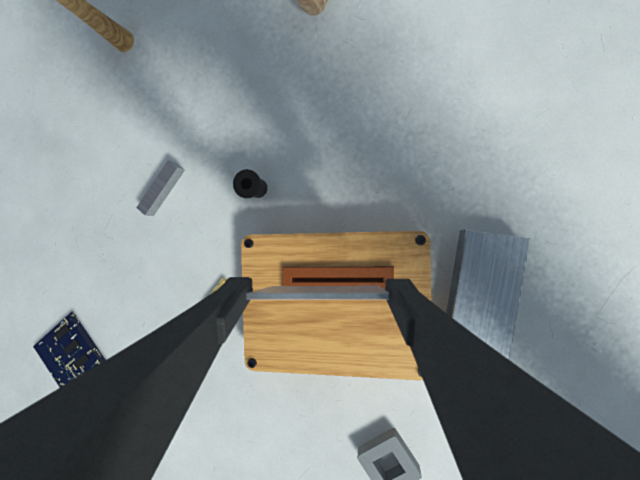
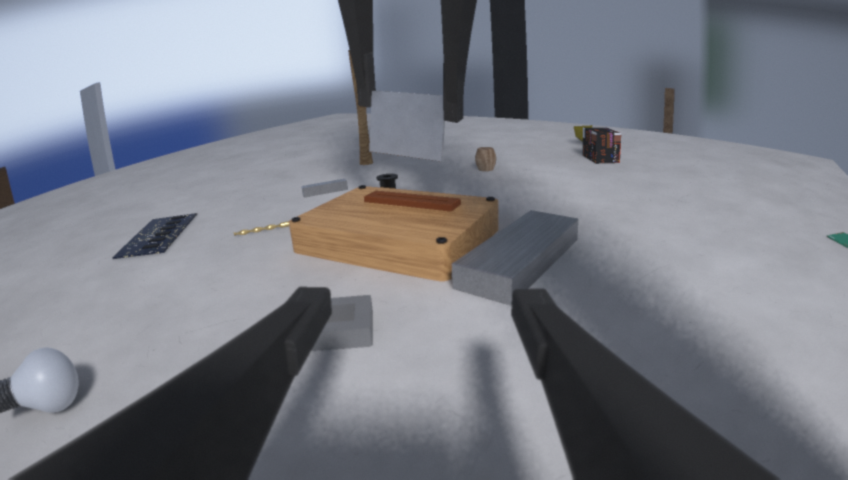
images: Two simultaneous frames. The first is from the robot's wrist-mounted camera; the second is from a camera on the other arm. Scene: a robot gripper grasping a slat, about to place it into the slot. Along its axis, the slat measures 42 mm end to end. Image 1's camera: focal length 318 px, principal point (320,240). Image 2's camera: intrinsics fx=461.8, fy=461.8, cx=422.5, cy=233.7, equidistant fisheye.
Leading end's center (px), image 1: (324,288)
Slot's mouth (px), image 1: (336,279)
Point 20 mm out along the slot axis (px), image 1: (331,285)
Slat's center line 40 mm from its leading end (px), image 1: (316,295)
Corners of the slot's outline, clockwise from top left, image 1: (291,277), (383,277), (383,282), (291,282)
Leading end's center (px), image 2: (404,156)
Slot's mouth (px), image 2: (410,197)
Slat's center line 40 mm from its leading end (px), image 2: (407,95)
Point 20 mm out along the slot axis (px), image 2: (408,168)
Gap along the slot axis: 28.3 mm
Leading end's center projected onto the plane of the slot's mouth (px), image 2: (407,196)
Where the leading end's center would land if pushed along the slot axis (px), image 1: (332,280)

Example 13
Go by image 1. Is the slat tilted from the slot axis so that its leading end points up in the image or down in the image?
Down

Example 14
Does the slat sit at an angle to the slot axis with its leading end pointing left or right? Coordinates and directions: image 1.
Left

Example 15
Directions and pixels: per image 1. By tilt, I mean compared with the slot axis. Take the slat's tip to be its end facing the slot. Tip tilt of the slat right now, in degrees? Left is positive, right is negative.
+5°

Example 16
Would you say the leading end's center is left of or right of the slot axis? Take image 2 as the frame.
Left

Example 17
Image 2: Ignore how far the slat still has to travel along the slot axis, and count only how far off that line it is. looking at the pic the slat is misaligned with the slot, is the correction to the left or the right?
to the right
